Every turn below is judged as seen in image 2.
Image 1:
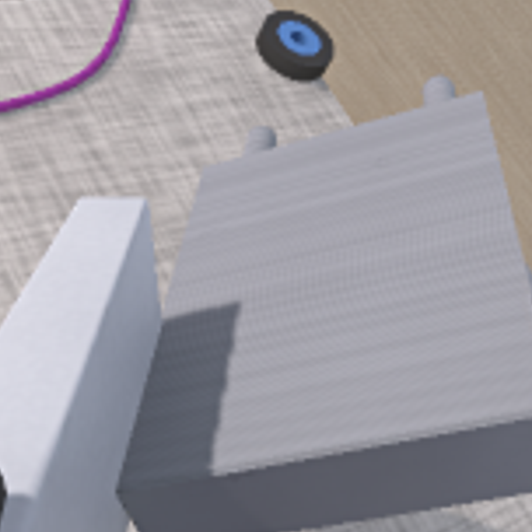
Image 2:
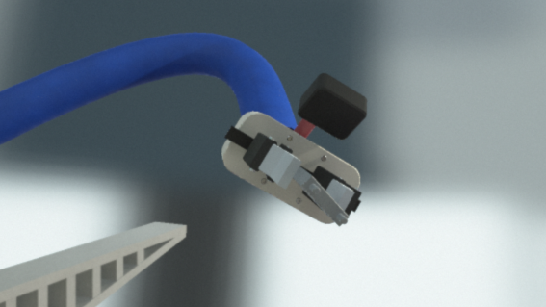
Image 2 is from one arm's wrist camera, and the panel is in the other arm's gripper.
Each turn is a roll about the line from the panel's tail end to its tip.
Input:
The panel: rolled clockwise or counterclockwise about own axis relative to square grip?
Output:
Clockwise
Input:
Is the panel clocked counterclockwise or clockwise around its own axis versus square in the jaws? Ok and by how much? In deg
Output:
Clockwise, 17°
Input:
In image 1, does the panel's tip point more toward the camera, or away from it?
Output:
Away
